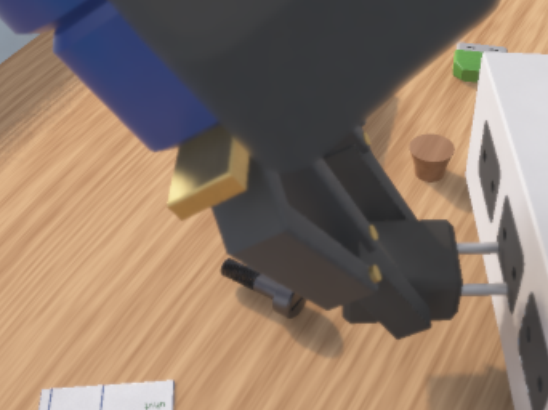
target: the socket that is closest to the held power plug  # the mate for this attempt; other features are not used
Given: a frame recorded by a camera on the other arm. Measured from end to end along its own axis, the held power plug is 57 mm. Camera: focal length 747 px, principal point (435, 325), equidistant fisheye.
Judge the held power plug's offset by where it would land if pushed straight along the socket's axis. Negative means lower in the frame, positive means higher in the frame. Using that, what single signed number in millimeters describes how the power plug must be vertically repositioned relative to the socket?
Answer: +4.8 mm

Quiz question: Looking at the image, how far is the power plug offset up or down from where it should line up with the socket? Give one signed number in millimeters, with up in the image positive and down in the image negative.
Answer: -4.8 mm

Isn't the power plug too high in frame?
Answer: No
